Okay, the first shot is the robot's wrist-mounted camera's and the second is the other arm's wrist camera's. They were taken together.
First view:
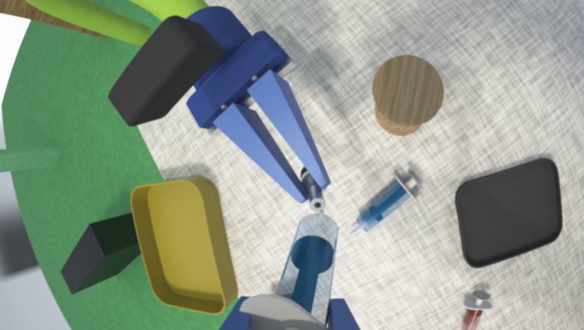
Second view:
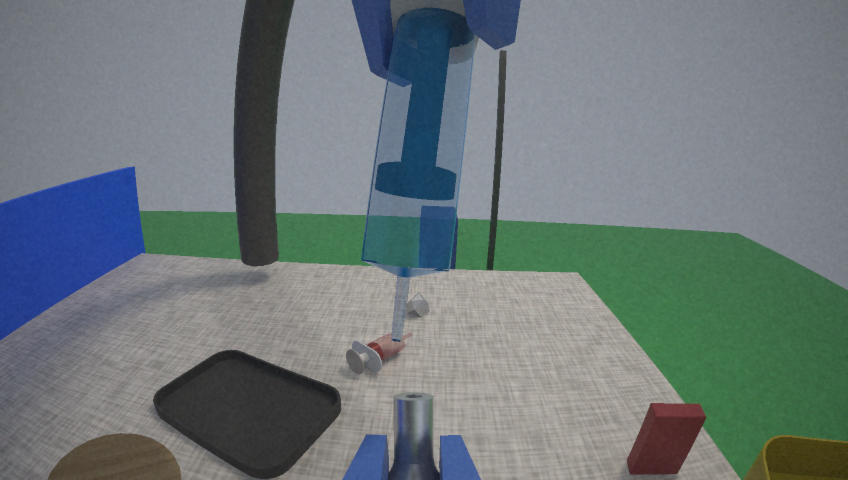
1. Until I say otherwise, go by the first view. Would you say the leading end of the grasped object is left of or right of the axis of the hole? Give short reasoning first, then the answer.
Tip at x=321, y=211, hole at x=317, y=205
Gap along the axis ≈ 16.0 mm
Pushed straight in, it lands at x=319, y=198
Its miss has a component of 3.0 px right
Scale that way ≈ 1.46 px/mm
Offset = 3.0 / 1.46 = 2.1 mm
Answer: Right
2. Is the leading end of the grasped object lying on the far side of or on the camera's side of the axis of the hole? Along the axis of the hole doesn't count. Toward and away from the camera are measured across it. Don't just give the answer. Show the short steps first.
The first view: tip at x=321, y=211, hole at x=317, y=205
The second view: tip at x=396, y=340, hole at x=413, y=396
Let g be the gap along the axis, d the offset away from the first view's camera, and s the offset to the right in the first view
s ≈ 2.1 mm
In the first view it looks 4.4 mm out along the axis: 0.55 g + 0.83 d - 0.01 s = 4.4
In the second view it looks 15.0 mm out along the axis: 0.98 g + 0.17 d + 0.11 s = 15.0
Solving: g = 16.0 mm, d = -5.3 mm
Answer: Camera's side
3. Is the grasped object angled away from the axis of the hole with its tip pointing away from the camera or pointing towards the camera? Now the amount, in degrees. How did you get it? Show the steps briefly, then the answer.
Tip at x=321, y=211
50 mm back along its center line: x=310, y=265
If it were straight, that would be at x=330, y=268
The difference has a component of 4.7 px towards the camera
At about 1.4 px/mm, that's 4.7 / 1.4 = 3.4 mm
Its tail end leans asin(3.4 / 50) = 4° that way, so its tip points away from the camera
Answer: Away, 4 deg
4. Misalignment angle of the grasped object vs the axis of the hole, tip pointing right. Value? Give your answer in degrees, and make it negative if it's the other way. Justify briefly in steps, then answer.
Tip at x=321, y=211
50 mm back along its center line: x=310, y=265
If it were straight, that would be at x=330, y=268
The difference has a component of 19.0 px left
At about 2.07 px/mm, that's 19.0 / 2.07 = 9.2 mm
Its tail end leans asin(9.2 / 50) = 11° that way, so its tip points right
Answer: +11
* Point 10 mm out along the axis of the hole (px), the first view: x=318, y=213
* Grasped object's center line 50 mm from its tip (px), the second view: x=419, y=154
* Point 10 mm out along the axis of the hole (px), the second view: x=413, y=361
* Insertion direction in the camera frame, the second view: [0.00, 0.98, -0.18]
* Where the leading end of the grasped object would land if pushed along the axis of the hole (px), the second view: x=396, y=398
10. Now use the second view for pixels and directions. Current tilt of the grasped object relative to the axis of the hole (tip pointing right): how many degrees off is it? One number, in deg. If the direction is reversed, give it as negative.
-7
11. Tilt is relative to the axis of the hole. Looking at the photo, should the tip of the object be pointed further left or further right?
It should be pointed further right.
